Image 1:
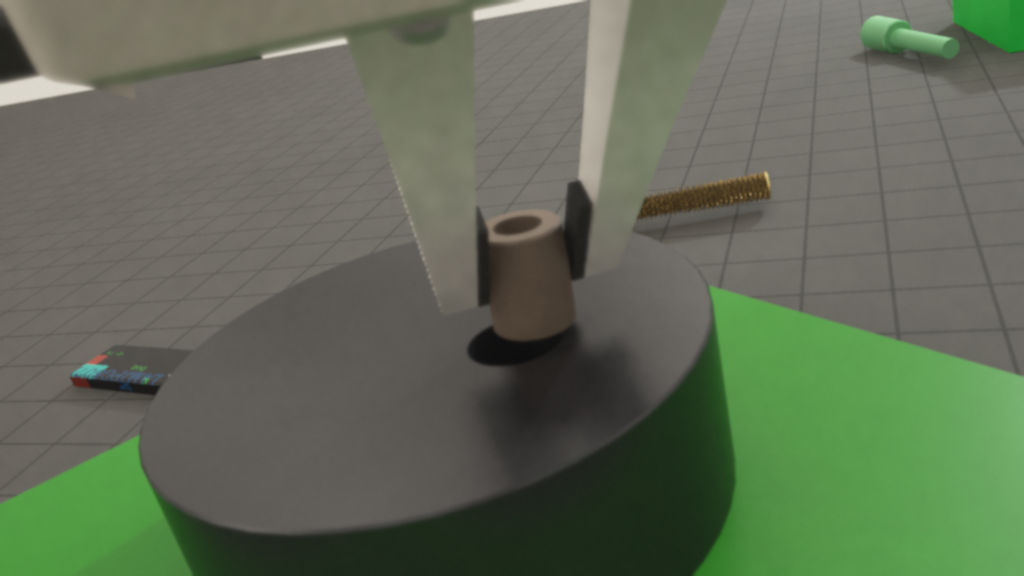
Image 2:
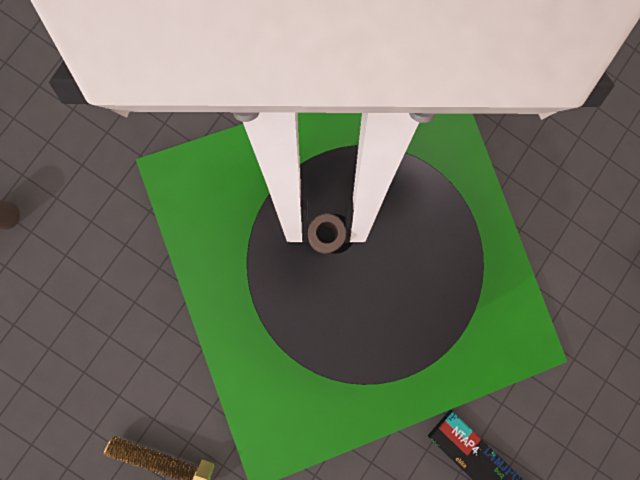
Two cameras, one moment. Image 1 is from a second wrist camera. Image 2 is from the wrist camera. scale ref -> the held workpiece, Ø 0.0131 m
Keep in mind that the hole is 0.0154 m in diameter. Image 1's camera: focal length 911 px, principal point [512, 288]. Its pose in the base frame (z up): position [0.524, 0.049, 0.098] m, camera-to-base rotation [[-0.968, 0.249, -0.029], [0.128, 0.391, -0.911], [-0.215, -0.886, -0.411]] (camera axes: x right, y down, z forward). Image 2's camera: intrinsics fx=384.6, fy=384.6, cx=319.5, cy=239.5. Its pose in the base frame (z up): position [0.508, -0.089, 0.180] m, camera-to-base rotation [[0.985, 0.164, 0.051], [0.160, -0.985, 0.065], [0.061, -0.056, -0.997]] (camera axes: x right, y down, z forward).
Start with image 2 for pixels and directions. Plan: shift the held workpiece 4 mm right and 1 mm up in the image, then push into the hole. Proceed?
Not yet. Tilt the held workpiece's back end 2° right, pivoting on its leading end. Then make that move, and slide it straight in.
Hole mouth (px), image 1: [515, 340]
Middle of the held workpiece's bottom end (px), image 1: [535, 319]
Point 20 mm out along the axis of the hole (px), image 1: [485, 221]
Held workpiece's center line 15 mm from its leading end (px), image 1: [518, 230]
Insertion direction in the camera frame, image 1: [0.22, 0.89, 0.41]
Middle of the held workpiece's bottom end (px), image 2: [325, 236]
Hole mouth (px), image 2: [335, 233]
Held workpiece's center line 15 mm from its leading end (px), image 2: [326, 232]
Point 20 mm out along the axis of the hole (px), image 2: [341, 229]
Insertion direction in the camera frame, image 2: [-0.06, 0.06, 1.00]
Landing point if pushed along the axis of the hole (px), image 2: [324, 236]
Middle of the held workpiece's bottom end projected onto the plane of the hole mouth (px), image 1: [537, 329]

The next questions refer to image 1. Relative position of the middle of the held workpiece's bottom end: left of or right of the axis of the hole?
Right
